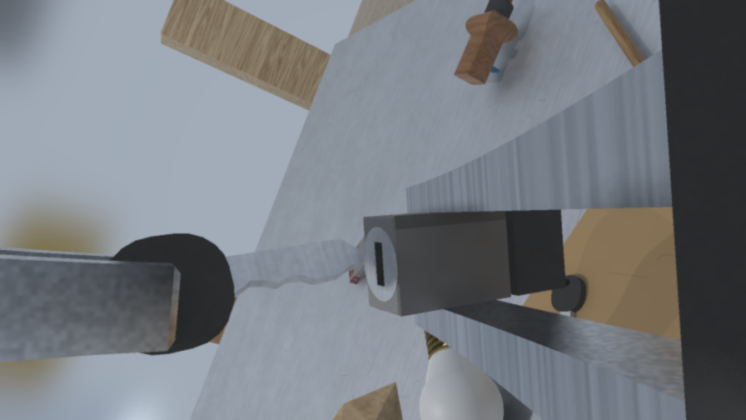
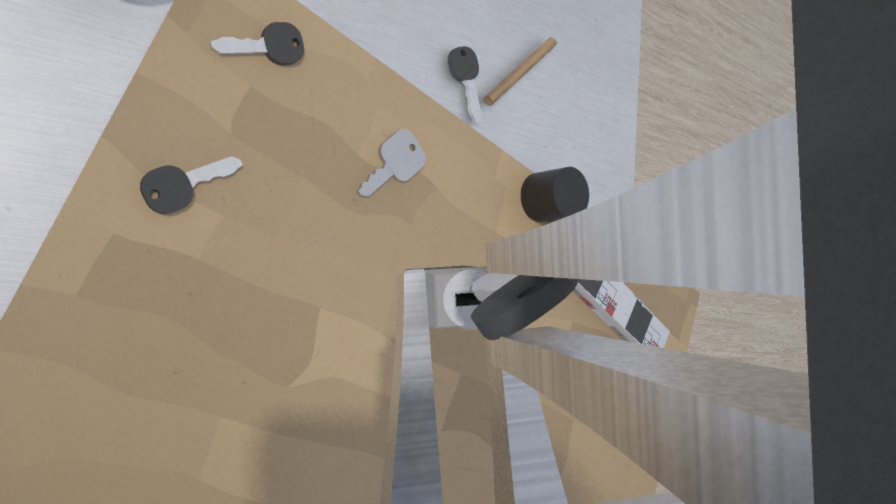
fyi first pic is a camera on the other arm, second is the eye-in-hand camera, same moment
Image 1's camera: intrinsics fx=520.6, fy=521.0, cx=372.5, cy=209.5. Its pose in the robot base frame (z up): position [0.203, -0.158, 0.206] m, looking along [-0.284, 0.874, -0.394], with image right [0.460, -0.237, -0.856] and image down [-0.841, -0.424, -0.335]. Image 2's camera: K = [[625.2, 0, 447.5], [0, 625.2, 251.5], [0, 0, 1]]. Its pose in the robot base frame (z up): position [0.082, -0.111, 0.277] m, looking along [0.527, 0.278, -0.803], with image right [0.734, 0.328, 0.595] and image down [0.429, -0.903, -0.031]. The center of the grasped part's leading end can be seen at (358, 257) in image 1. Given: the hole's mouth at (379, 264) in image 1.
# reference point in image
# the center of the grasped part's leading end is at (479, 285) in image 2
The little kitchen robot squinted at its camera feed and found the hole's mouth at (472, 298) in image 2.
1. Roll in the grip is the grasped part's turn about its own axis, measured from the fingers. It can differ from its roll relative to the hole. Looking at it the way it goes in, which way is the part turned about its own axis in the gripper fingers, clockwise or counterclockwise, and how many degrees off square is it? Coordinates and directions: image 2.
31° counterclockwise

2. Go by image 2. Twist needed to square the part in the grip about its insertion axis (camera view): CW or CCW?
CW

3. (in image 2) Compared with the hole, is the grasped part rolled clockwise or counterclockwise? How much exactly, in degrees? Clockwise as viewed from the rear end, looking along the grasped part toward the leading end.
31° counterclockwise

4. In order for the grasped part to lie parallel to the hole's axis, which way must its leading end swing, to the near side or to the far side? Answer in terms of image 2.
near side

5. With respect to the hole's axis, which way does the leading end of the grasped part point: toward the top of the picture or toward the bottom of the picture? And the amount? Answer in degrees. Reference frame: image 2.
1° up

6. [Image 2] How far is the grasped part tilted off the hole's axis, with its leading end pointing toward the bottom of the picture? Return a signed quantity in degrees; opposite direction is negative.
-1

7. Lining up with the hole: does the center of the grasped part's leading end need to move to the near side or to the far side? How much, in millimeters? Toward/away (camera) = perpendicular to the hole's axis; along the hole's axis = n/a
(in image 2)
0 mm
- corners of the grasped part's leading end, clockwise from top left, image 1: (359, 249), (363, 260), (358, 266), (354, 255)
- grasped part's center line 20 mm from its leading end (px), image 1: (253, 276)
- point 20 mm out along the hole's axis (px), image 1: (273, 277)
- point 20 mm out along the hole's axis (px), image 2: (498, 306)
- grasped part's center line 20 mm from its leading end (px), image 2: (502, 292)
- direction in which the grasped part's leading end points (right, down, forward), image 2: [-0.18, -0.02, 0.98]
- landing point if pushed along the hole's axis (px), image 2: (476, 284)
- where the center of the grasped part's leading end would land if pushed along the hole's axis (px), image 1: (371, 256)

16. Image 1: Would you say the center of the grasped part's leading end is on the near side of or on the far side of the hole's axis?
far side

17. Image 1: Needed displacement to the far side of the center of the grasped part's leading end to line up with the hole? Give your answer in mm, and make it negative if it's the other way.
-3
